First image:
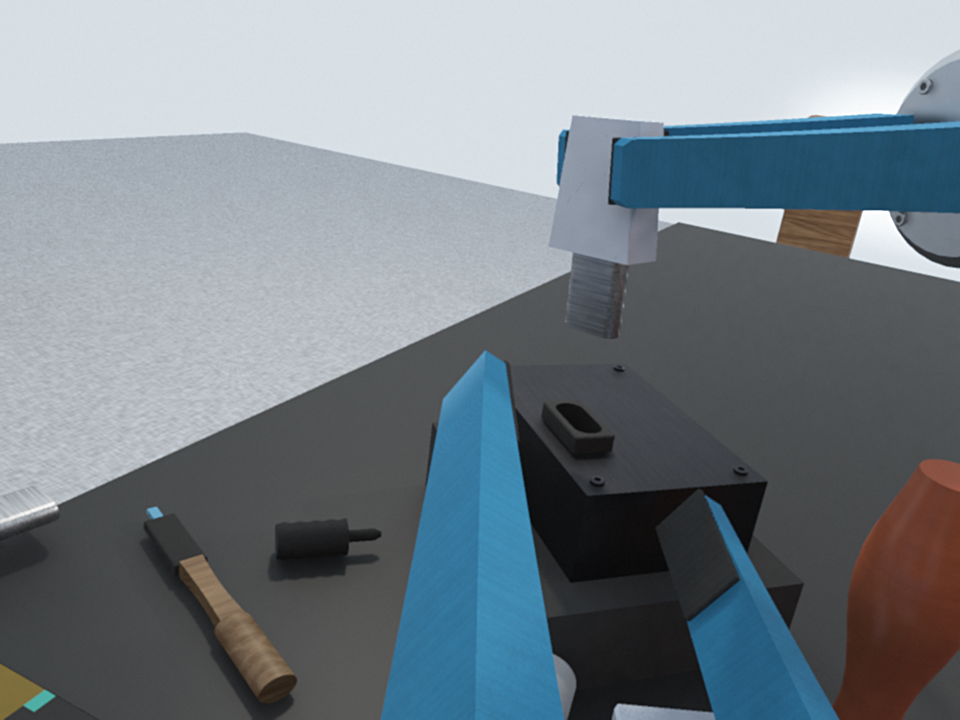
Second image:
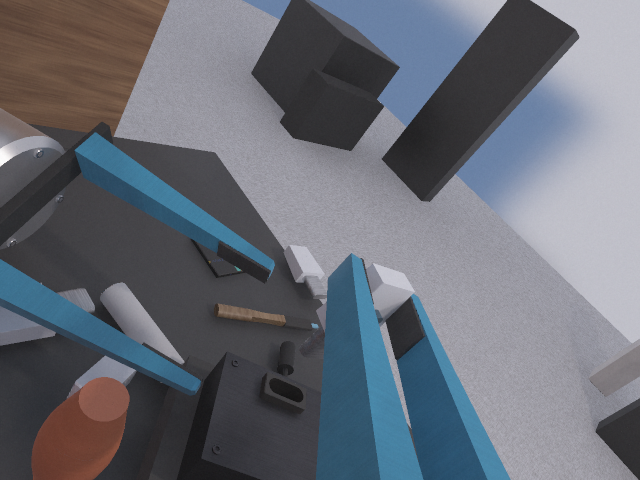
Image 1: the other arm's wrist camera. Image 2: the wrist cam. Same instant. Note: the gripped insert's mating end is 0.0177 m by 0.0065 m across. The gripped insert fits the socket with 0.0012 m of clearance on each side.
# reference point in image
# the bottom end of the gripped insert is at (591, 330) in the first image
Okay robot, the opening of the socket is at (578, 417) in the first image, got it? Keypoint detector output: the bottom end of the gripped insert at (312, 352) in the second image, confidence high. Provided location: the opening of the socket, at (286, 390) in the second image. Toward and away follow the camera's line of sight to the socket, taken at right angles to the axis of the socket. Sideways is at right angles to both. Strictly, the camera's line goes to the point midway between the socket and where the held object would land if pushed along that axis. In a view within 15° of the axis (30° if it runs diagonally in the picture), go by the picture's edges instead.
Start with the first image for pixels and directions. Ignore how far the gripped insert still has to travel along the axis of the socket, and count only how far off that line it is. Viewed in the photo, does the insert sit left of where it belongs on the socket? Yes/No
Yes
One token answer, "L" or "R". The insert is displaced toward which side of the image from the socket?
L
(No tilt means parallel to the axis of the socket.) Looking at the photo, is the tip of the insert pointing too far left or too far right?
It's pointing too far right.
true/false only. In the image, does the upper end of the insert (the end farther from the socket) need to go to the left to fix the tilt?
false
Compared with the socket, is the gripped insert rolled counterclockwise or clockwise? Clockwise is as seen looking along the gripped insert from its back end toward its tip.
Counterclockwise
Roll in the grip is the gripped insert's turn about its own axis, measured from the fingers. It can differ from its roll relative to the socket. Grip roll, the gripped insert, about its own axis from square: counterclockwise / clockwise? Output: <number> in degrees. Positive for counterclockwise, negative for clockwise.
24.6
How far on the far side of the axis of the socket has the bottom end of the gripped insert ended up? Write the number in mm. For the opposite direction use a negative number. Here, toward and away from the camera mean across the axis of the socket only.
-3.4
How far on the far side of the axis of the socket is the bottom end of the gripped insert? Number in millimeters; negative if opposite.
-3.4
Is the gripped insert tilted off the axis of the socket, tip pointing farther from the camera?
No
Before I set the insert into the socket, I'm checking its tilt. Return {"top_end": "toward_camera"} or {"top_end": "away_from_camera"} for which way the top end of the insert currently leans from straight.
{"top_end": "away_from_camera"}
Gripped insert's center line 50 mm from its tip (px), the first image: (614, 146)
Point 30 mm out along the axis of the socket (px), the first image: (595, 322)
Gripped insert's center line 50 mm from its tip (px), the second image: (383, 288)
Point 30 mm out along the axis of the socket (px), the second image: (319, 356)
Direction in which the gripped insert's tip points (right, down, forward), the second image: [-0.61, 0.67, 0.43]
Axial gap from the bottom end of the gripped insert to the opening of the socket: 28.5 mm
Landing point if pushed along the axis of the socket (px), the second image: (282, 384)
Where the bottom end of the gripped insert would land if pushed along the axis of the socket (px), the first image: (575, 422)
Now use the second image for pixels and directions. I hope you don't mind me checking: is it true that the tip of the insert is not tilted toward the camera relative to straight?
No
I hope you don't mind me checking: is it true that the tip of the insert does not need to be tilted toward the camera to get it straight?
Yes
